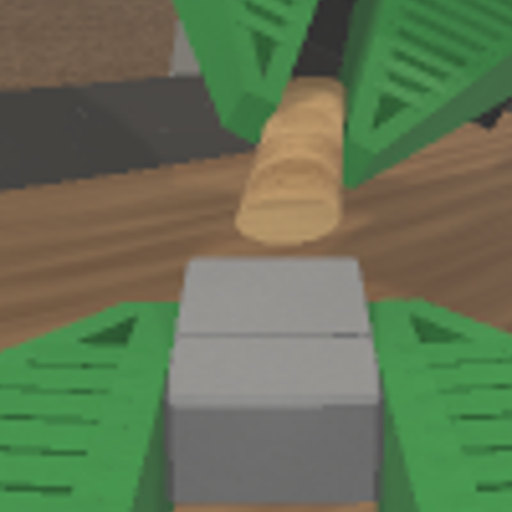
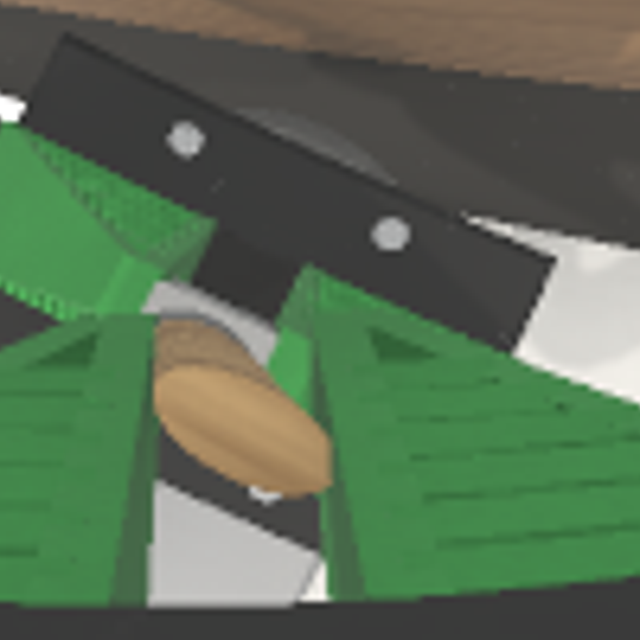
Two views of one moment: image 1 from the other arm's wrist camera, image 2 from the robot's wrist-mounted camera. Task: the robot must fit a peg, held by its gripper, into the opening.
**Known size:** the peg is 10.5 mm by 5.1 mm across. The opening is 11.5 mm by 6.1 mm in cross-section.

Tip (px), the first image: (288, 220)
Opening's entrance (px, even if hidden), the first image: (273, 306)
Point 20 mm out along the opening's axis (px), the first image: (272, 223)
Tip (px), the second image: (207, 357)
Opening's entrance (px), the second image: (200, 344)
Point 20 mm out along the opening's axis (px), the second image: (190, 354)
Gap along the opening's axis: 23.0 mm
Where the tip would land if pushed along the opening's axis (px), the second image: (217, 344)
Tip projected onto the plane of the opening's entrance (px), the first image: (291, 314)
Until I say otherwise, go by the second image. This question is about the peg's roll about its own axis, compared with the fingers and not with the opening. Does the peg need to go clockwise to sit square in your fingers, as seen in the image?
No
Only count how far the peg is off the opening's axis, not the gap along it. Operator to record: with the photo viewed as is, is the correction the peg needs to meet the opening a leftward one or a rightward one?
Leftward
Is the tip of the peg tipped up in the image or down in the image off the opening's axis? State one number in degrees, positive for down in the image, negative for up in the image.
-1
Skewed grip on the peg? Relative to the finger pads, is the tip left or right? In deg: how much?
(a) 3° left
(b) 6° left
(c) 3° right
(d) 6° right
a
